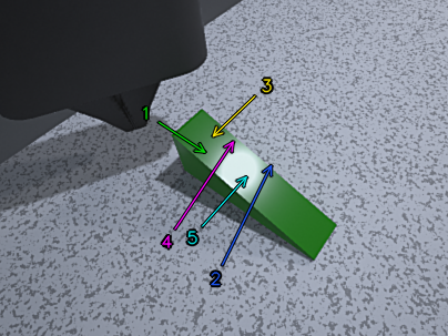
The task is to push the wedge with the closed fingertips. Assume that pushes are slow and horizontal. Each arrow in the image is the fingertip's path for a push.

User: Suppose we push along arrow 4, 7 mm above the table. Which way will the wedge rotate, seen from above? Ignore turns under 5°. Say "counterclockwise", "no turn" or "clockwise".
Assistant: clockwise

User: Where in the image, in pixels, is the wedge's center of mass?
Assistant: (236, 174)

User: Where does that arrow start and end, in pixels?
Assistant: From (175, 229) to (233, 142)
